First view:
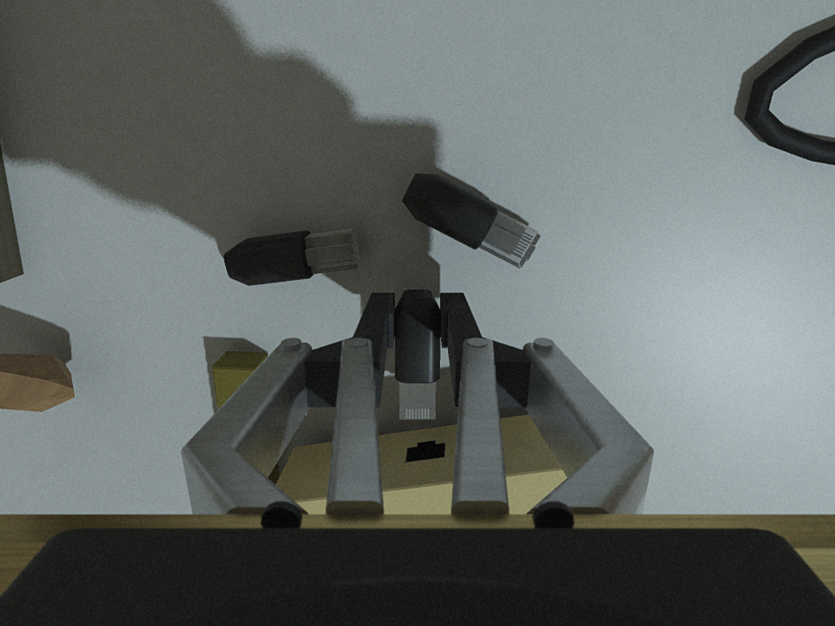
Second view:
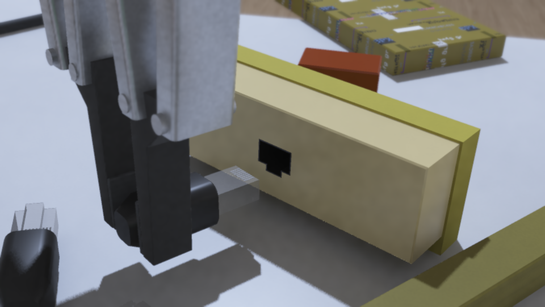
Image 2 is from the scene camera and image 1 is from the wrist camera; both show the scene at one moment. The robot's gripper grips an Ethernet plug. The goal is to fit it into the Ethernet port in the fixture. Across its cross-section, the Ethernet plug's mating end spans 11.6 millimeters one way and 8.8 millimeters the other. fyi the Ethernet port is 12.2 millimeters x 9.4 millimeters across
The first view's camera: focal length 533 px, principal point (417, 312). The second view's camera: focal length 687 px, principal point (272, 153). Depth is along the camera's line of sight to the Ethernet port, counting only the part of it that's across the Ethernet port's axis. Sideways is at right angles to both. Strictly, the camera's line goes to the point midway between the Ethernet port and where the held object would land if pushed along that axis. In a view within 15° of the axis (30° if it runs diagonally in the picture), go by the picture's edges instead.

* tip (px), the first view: (417, 414)
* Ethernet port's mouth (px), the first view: (425, 452)
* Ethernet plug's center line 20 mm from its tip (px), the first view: (417, 359)
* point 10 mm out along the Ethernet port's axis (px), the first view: (419, 426)
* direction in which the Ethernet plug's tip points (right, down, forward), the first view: [0.00, 0.93, 0.36]
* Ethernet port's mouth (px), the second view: (274, 157)
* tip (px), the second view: (248, 182)
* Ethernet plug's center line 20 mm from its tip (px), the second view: (191, 203)
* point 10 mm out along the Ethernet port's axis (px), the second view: (253, 169)
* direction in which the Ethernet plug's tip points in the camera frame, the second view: [0.78, -0.27, 0.56]
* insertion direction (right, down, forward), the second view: [0.64, -0.36, 0.68]
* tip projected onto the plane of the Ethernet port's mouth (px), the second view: (274, 166)
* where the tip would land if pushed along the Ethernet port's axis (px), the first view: (425, 446)

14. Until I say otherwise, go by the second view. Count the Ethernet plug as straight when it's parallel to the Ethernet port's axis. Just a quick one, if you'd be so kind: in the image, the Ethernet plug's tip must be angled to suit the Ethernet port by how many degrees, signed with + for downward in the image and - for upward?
-8°

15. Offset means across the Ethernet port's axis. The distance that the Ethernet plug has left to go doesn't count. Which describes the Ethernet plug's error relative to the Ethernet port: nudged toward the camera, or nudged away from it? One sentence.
It's nudged away from the camera.

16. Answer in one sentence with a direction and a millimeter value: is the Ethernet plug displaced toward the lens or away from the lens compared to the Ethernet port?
It is displaced 2 mm away from the lens.

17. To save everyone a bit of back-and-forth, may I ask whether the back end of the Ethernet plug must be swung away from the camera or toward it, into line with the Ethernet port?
Toward

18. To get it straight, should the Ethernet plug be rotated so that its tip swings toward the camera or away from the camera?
Away from the camera

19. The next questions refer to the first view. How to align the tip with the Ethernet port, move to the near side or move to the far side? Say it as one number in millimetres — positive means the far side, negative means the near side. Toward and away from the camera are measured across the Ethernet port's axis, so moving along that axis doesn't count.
-3
